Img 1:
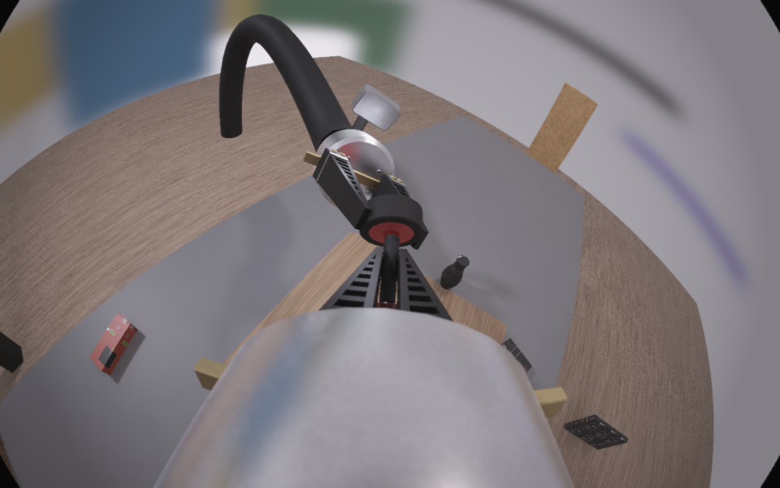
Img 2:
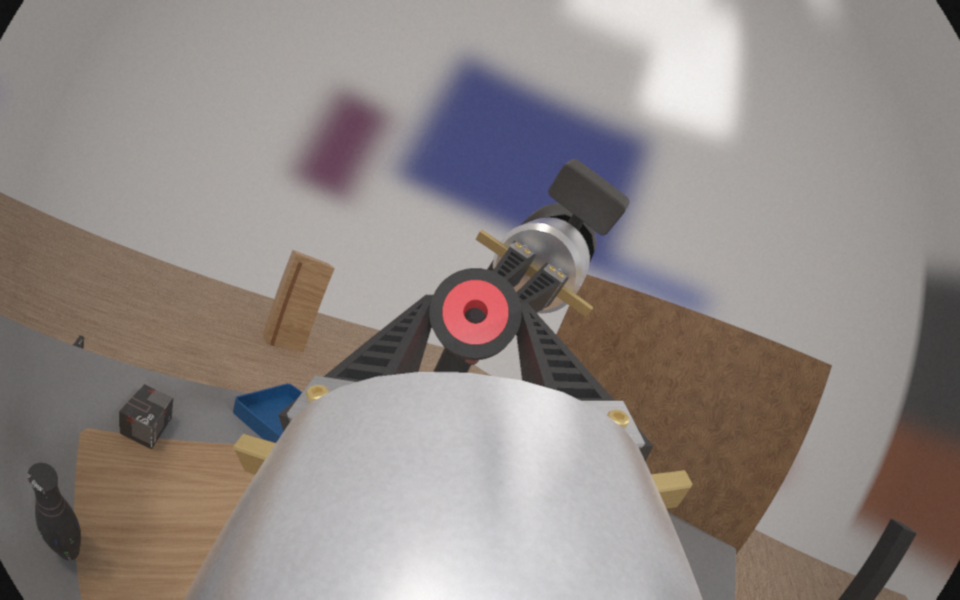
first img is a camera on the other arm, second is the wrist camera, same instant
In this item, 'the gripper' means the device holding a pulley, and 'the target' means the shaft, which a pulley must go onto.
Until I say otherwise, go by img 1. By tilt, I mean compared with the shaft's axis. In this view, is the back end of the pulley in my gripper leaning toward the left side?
Yes
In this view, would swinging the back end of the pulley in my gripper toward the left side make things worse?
Yes
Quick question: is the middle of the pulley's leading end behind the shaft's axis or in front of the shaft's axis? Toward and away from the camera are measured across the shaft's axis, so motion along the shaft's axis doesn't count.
behind
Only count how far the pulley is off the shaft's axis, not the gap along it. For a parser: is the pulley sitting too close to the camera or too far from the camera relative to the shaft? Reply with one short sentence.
It is too far from the camera.
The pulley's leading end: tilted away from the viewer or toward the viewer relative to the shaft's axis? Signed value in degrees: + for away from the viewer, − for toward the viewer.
-5
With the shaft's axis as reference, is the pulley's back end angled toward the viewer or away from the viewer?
away
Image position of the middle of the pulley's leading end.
(391, 234)
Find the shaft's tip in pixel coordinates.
(392, 236)
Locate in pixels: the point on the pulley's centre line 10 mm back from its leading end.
(391, 220)
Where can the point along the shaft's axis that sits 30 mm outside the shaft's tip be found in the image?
(395, 195)
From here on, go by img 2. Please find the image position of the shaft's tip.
(477, 314)
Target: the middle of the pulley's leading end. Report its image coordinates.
(475, 318)
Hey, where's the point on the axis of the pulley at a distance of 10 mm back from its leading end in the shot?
(475, 314)
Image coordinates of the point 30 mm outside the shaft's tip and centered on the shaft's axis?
(480, 291)
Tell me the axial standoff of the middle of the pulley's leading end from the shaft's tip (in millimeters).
3.0
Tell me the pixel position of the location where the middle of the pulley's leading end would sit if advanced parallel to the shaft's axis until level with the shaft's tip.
(474, 320)
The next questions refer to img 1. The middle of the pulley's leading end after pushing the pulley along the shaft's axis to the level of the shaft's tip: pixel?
(390, 238)
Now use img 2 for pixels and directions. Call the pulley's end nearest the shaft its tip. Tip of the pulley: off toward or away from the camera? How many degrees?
Away, 6°
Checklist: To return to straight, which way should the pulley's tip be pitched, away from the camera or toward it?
The tip should be pitched 6° toward the camera.
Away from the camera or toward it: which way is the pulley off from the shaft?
toward
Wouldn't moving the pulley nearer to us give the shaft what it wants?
No
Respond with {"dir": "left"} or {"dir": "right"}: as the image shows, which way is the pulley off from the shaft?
{"dir": "left"}
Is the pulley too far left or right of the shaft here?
left
